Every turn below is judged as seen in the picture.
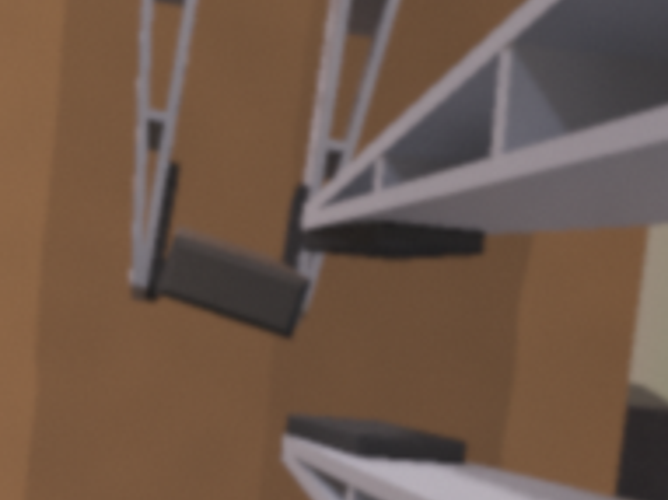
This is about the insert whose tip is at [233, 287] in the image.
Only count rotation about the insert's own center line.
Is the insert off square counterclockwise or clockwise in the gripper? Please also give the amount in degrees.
Clockwise, 9°
